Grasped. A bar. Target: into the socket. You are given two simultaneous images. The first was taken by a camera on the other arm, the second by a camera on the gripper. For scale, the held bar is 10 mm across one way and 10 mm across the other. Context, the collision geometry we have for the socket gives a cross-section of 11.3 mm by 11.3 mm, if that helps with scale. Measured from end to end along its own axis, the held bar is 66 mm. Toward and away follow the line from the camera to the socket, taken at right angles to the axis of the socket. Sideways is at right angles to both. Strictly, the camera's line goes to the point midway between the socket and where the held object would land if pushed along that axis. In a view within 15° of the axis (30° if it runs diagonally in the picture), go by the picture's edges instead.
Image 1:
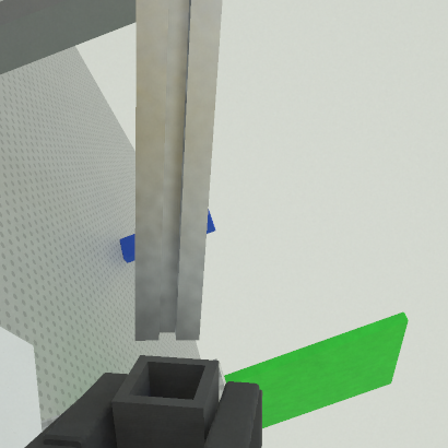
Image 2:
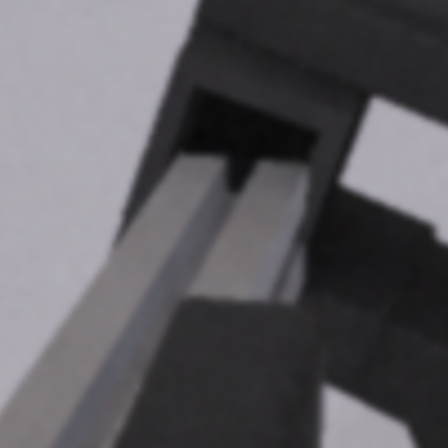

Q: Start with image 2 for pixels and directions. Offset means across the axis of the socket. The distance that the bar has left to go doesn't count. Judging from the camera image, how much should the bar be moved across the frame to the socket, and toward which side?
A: 2 mm toward the left

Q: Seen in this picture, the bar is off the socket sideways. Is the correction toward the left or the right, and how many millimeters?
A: Toward the left, 2 mm

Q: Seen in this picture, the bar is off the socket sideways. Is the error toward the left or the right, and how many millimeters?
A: Toward the right, 2 mm

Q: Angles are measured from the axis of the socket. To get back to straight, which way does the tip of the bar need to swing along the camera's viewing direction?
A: Toward the camera

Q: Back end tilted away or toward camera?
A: toward

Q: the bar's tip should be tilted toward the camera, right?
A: yes

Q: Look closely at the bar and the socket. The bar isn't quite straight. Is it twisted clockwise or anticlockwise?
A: anticlockwise

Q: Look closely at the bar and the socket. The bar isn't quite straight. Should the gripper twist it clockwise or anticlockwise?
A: clockwise

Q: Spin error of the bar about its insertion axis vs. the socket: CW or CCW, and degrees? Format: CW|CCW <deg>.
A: CCW 17
